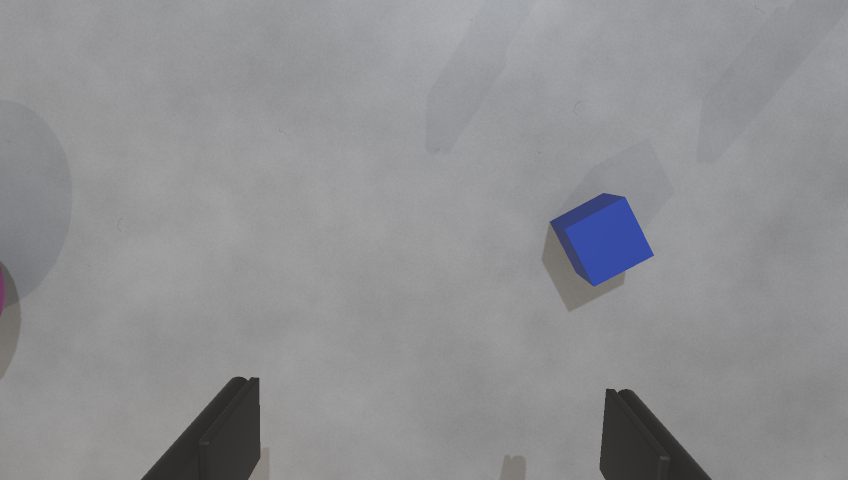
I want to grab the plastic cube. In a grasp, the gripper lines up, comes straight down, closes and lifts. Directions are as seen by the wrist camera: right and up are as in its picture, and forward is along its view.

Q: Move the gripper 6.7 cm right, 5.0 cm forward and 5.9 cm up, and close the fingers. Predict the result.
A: The fingers miss it, and close on air.
